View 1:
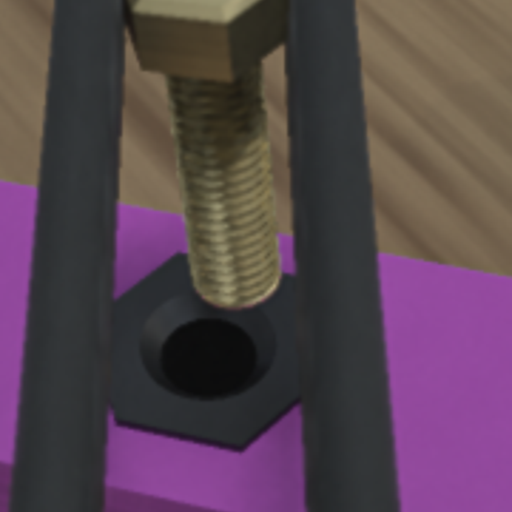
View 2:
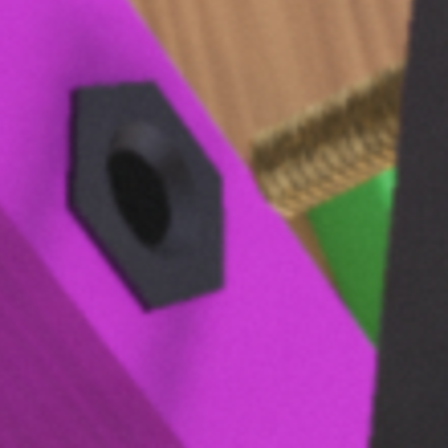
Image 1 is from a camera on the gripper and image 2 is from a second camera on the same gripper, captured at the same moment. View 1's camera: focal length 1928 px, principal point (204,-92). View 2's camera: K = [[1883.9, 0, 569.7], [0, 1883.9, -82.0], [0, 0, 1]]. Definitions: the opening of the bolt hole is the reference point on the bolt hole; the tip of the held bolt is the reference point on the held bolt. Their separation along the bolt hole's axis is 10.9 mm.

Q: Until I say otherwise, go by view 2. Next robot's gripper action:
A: Tilt the held bolt's rear end 3° down in the image, pivoting on its leading end. Move the held bolt 3.0 mm up in the image and 0.7 mm toward the camera. Then guide it straight in.
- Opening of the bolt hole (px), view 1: (207,343)
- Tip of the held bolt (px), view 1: (236,275)
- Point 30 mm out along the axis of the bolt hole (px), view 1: (198,110)
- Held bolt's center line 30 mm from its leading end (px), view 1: (207,19)
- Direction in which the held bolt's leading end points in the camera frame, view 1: [0.08, 0.79, 0.61]
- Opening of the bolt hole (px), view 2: (154,189)
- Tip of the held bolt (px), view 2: (274,175)
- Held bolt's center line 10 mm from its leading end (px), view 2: (368,127)
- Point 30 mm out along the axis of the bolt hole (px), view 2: (446,61)
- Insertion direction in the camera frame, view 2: [-0.86, 0.39, 0.31]
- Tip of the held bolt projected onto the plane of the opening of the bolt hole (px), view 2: (172,219)
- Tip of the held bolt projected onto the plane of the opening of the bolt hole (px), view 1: (238,354)
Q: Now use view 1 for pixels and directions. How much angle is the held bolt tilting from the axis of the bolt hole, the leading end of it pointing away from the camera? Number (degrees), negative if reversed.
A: -1
